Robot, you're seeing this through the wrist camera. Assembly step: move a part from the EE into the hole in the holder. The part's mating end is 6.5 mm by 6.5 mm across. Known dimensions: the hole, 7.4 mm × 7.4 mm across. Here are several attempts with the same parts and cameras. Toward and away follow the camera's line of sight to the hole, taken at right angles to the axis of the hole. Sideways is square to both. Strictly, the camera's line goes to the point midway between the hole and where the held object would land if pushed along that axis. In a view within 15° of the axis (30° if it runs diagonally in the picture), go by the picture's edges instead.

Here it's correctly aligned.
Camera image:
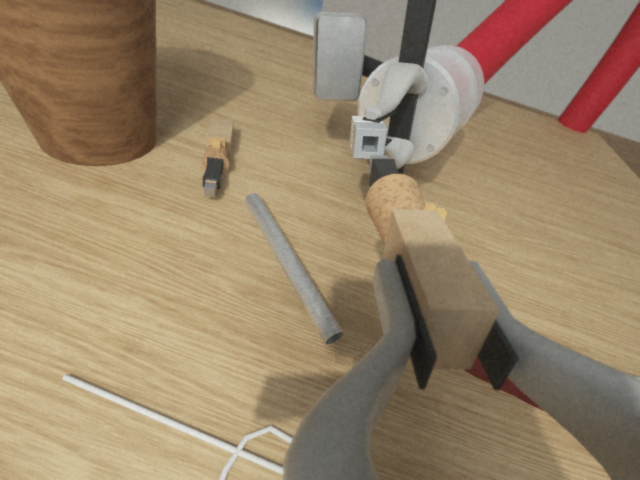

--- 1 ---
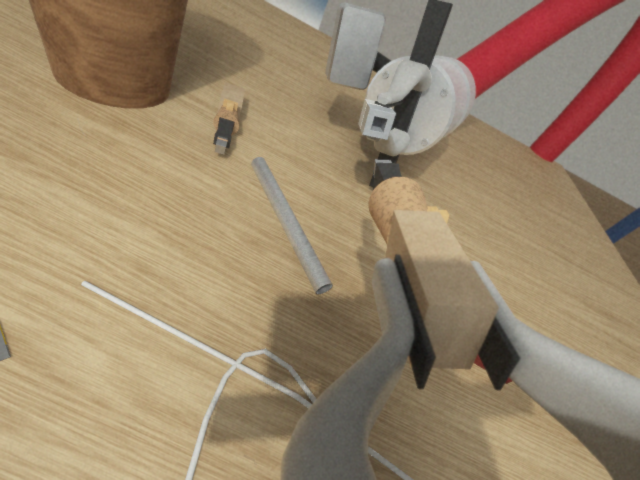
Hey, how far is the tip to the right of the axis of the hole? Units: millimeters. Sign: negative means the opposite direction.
-7.2
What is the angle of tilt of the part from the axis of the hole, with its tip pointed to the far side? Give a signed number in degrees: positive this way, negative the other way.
2.6
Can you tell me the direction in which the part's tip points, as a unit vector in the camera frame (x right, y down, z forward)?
[0.01, -0.54, 0.84]
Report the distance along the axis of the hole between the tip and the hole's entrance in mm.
51.4 mm

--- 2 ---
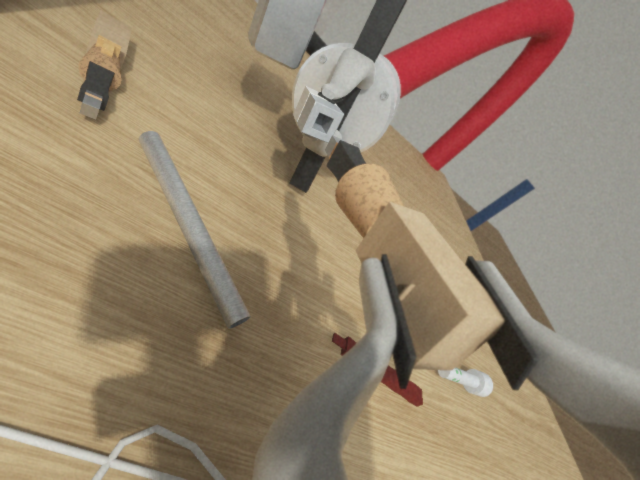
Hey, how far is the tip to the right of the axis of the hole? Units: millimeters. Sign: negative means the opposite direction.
-0.3
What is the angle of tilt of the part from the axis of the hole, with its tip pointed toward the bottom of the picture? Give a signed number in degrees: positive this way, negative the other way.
0.0
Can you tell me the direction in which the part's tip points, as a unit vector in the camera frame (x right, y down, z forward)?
[-0.23, -0.64, 0.73]
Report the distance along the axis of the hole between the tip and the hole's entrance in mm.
21.6 mm

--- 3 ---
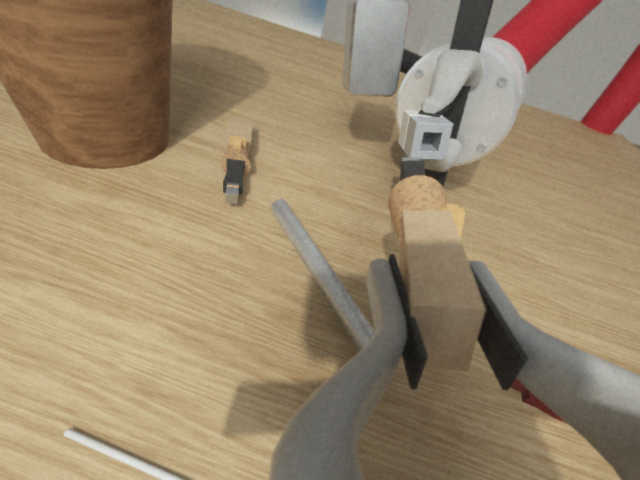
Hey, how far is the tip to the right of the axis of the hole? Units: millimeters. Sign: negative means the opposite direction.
-7.3
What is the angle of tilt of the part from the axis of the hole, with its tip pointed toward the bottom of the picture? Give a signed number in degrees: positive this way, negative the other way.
-0.2
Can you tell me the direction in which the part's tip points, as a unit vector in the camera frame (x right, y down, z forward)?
[0.16, -0.55, 0.82]
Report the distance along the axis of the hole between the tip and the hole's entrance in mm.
0.7 mm

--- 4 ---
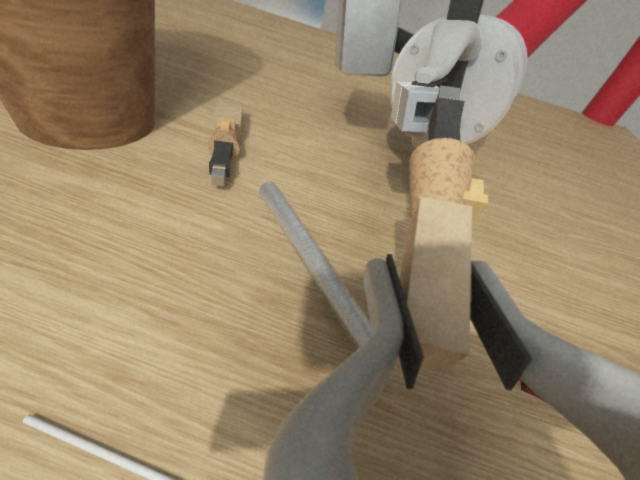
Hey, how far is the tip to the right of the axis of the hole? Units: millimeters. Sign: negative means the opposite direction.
4.9
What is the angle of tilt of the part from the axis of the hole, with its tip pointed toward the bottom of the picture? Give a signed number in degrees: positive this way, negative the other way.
-23.4
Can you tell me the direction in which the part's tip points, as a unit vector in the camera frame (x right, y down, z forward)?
[0.25, -0.82, 0.51]
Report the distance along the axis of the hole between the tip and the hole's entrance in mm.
6.0 mm

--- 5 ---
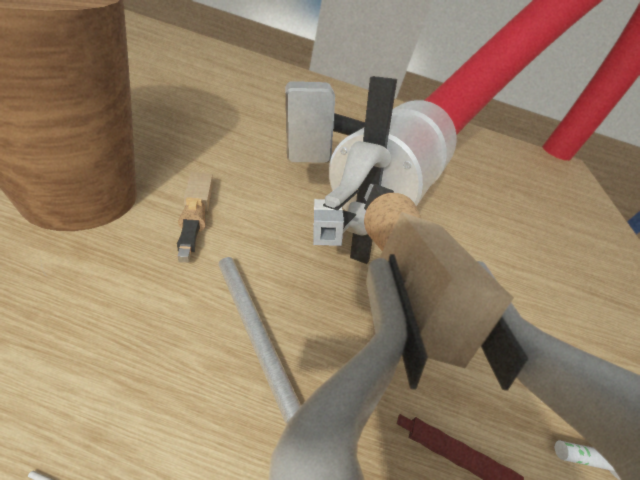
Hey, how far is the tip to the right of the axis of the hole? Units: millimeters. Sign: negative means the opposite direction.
23.9
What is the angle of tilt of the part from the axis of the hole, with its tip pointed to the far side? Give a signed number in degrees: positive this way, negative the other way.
10.6
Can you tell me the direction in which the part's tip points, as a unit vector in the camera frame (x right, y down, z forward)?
[-0.02, -0.40, 0.92]
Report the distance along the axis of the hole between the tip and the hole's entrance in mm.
7.3 mm

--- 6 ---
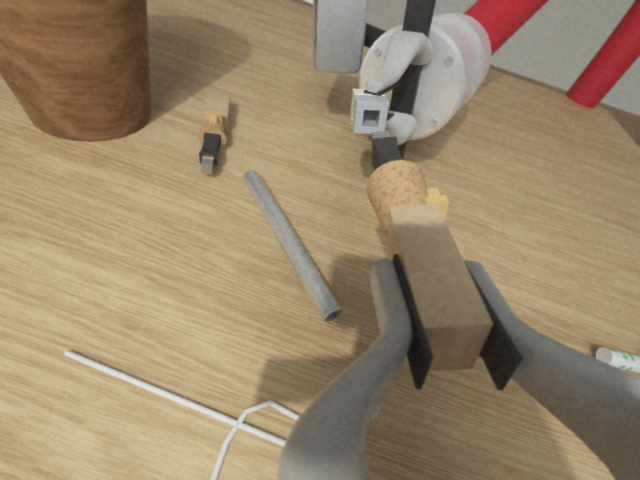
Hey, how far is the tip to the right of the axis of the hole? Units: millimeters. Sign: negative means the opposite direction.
0.3
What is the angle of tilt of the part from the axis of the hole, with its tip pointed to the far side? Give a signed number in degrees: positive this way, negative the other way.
-4.1
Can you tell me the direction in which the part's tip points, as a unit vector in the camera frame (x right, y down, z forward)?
[-0.02, -0.68, 0.74]
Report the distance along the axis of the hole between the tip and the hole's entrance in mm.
25.5 mm

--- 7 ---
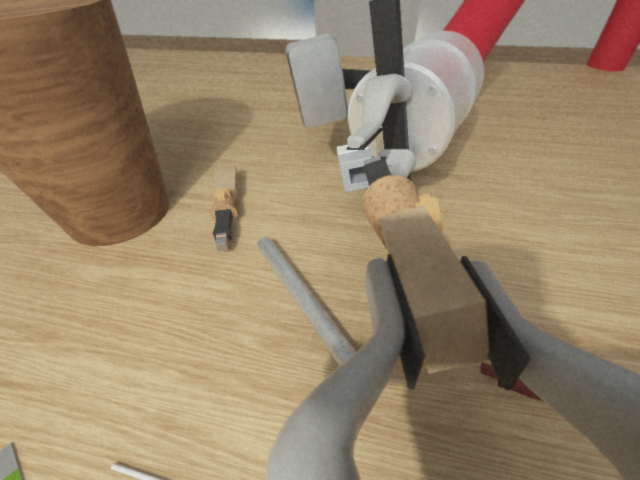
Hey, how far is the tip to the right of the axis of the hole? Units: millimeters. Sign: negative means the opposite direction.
7.5
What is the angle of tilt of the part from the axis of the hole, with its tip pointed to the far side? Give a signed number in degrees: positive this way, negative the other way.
0.2
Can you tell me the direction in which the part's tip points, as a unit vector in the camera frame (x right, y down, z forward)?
[-0.04, -0.55, 0.83]
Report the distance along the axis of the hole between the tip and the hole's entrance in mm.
8.4 mm
